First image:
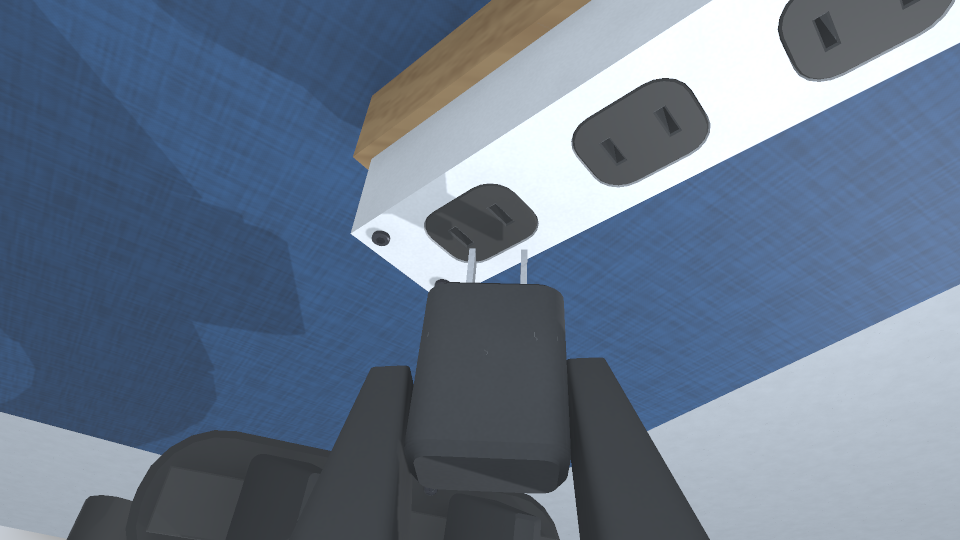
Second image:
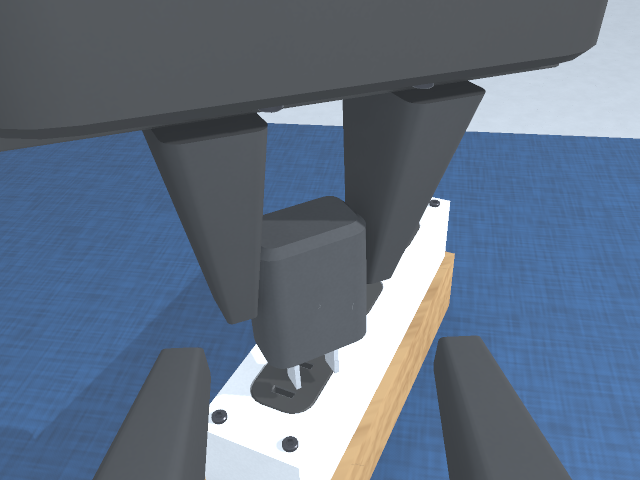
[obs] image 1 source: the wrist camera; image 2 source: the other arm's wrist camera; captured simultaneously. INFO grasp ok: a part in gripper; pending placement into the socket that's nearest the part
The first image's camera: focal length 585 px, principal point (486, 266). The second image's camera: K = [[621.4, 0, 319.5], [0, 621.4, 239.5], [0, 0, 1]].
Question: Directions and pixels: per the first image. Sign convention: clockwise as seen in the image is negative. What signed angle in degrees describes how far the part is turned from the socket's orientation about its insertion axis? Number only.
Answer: -37.8
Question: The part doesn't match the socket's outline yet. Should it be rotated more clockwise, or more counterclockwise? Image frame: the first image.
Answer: It should be rotated more counterclockwise.
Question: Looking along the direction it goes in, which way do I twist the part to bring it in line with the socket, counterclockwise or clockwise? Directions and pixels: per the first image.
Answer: Twist it 37.8° counterclockwise.
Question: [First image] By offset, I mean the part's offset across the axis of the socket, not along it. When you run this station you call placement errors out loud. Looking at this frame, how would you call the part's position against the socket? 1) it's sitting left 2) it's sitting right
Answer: 2
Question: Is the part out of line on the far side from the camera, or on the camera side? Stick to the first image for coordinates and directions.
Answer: On the far side from the camera, 5.7 mm.
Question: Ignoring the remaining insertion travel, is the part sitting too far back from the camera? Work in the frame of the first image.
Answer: Yes.
